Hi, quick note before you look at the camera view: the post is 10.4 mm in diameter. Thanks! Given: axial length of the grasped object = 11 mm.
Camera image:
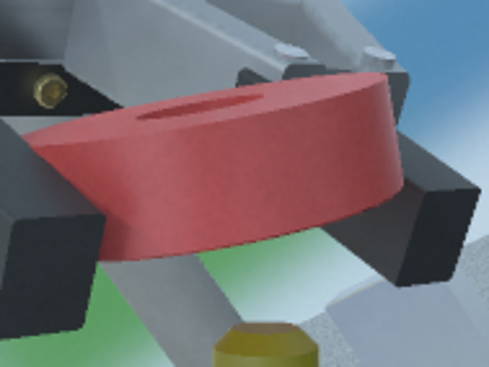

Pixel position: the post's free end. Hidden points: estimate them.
[265, 327]

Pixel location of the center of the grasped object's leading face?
[219, 213]

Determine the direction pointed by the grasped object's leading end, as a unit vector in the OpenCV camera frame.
[0.17, 0.97, 0.17]

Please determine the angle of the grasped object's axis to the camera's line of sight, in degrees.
80°

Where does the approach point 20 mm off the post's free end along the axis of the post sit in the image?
[265, 121]

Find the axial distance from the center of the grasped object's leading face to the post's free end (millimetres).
10.3 mm

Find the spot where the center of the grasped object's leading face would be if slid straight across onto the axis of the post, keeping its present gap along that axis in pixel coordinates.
[265, 222]

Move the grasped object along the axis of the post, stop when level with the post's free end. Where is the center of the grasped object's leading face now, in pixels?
[219, 311]

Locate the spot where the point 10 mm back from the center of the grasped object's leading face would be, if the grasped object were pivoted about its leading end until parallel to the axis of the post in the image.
[218, 116]

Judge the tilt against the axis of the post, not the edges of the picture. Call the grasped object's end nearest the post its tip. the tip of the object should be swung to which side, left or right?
left

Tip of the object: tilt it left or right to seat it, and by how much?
Left by 10°

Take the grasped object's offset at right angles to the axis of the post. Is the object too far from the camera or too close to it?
Too far from the camera, by 9.2 mm.

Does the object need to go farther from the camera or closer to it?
Closer to the camera, by 9.2 mm.

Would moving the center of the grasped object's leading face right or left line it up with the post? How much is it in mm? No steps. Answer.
right, 4.7 mm

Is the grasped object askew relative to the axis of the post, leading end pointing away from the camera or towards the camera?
away
